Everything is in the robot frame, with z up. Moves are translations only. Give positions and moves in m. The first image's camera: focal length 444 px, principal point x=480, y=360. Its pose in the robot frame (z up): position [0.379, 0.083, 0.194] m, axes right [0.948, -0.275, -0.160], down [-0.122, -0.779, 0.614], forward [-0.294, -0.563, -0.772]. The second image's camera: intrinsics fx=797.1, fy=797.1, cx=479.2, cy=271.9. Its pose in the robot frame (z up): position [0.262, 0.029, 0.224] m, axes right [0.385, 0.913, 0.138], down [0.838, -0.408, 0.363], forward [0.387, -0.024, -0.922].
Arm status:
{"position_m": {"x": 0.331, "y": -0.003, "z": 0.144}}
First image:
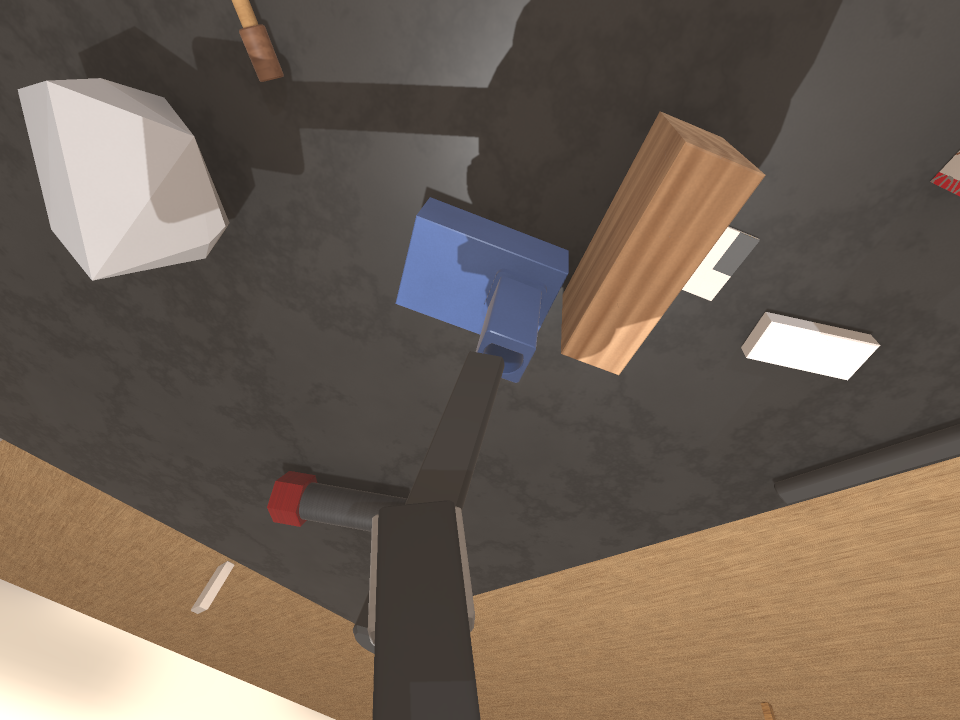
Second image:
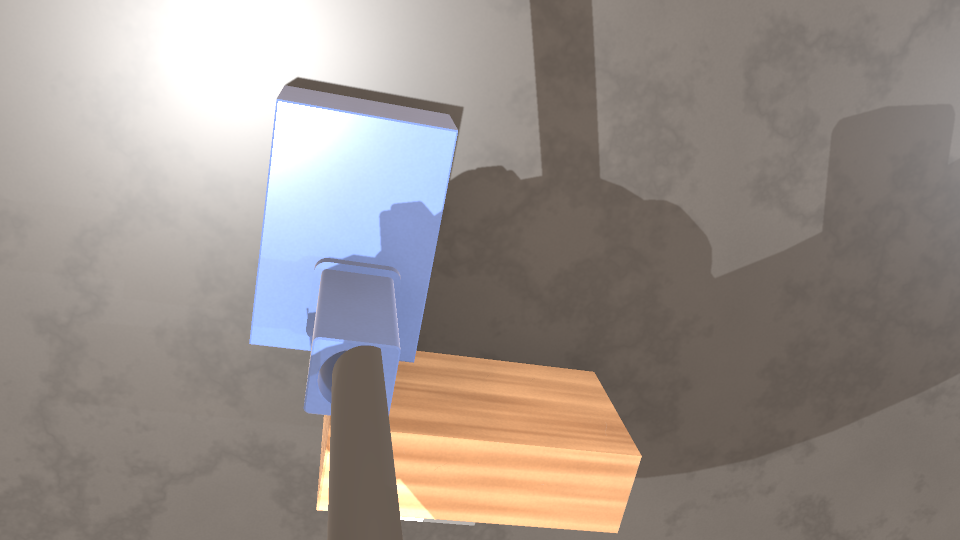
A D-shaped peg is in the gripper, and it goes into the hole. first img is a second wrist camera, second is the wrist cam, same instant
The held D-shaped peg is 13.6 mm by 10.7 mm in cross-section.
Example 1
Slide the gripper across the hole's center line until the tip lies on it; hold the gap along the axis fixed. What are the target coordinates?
{"x": 0.335, "y": -0.008, "z": 0.144}
